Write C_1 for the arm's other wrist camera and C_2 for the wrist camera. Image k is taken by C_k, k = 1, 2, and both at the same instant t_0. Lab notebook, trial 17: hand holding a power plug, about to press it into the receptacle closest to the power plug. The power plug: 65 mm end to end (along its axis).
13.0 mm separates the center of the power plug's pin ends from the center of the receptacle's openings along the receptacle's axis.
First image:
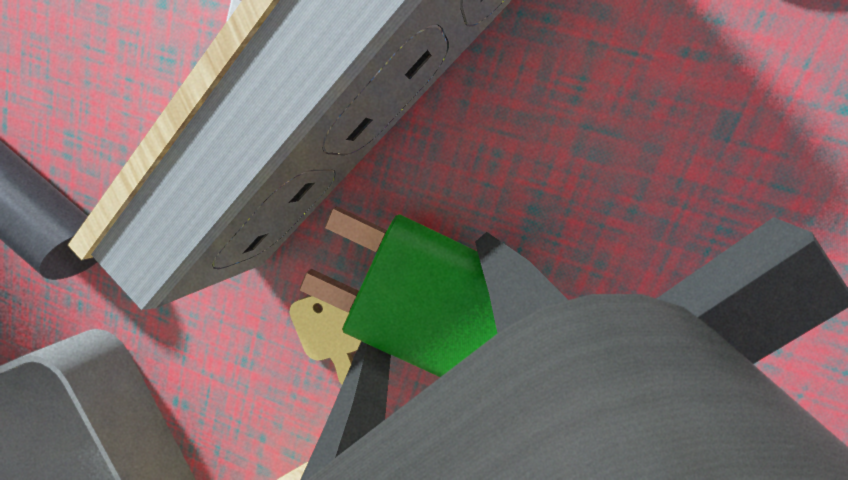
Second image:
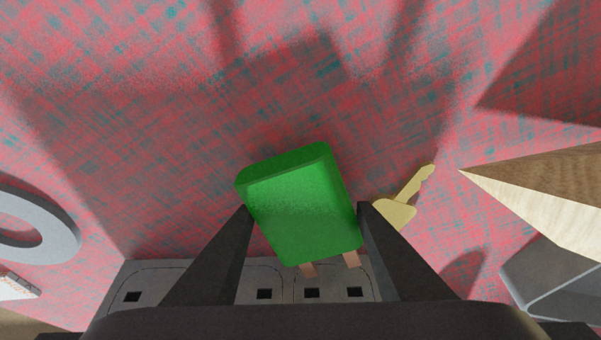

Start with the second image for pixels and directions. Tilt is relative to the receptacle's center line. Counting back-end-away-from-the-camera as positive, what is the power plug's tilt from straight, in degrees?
5.2 degrees
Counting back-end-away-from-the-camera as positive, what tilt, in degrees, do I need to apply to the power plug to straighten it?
-5.2 degrees
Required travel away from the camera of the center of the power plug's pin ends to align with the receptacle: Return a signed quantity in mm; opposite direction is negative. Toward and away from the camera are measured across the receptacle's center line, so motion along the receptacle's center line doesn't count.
-5
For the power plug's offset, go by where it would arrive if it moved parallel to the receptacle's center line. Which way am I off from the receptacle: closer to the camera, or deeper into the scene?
Deeper into the scene.
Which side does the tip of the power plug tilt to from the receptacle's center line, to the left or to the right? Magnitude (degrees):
right, 21.6°
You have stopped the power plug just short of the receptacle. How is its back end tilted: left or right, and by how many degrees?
Left, 21.6°
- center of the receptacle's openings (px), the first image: (278, 218)
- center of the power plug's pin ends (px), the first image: (316, 248)
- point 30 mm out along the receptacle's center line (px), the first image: (348, 295)
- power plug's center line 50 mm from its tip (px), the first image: (465, 318)
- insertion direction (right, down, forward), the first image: [-0.67, -0.74, 0.00]
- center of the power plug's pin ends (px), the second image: (333, 269)
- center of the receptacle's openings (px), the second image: (333, 292)
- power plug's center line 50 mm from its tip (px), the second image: (294, 192)
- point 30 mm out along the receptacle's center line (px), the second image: (336, 258)
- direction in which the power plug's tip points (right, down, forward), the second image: [0.37, 0.80, 0.47]
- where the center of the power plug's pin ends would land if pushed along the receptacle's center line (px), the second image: (332, 282)
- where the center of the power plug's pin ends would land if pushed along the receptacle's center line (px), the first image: (287, 216)
